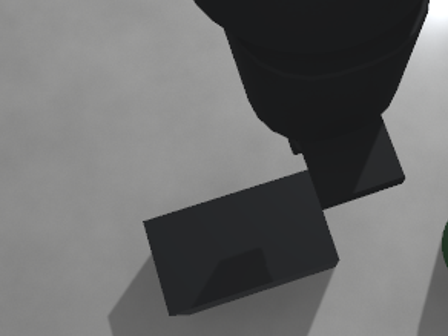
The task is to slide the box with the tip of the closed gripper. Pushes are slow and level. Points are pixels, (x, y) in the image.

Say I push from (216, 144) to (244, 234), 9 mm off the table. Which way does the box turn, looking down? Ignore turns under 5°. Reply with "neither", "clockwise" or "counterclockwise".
neither
